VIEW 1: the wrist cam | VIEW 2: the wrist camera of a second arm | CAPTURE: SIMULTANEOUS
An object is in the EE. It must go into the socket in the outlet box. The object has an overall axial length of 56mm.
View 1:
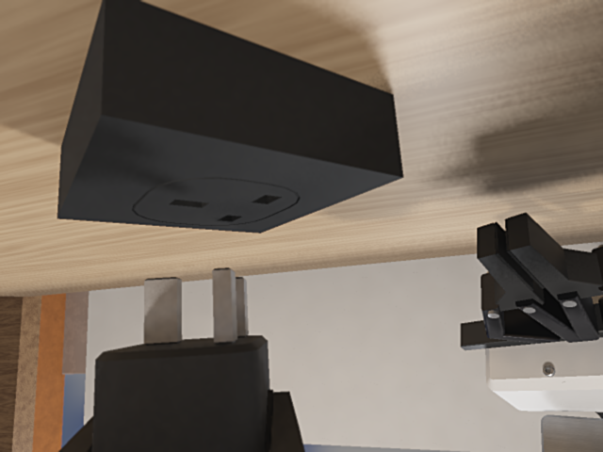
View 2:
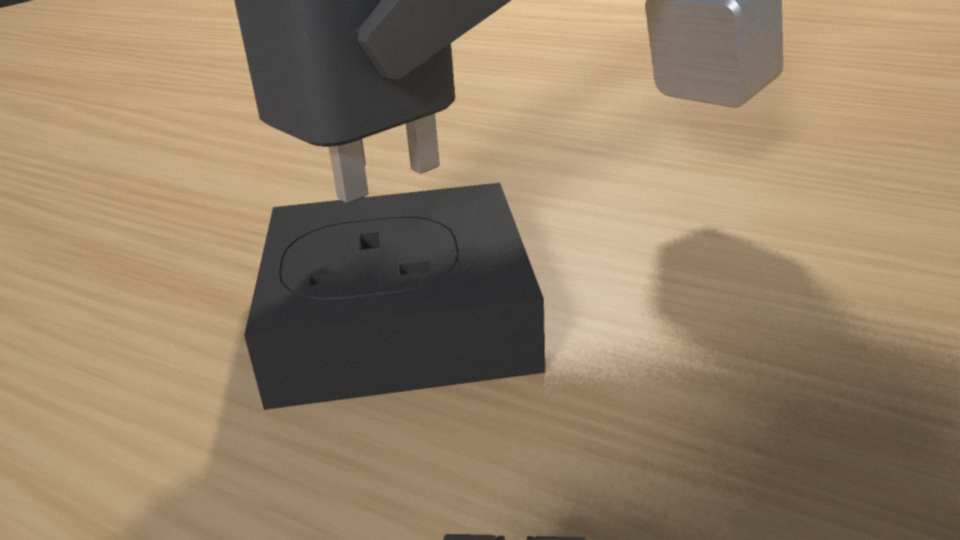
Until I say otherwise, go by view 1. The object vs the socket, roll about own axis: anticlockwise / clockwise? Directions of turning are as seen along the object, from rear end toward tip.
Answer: anticlockwise

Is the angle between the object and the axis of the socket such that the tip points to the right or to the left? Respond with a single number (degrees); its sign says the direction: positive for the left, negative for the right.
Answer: 0

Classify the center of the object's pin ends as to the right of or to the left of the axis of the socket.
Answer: left

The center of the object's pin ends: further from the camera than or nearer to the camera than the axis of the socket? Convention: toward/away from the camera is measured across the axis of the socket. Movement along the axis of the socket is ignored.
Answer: nearer
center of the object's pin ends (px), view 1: (193, 276)
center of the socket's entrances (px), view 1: (215, 206)
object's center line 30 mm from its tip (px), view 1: (195, 404)
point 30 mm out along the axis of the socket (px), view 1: (218, 319)
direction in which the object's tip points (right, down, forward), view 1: [-0.06, -0.98, 0.20]
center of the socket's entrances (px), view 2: (369, 254)
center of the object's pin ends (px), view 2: (368, 172)
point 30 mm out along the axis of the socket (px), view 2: (352, 144)
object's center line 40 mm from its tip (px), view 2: (344, 9)
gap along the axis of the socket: 1.9 cm
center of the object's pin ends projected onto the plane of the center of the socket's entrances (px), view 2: (377, 239)
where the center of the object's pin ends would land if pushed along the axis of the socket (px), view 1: (192, 201)

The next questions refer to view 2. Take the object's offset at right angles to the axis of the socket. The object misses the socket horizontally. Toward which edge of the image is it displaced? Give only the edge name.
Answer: right
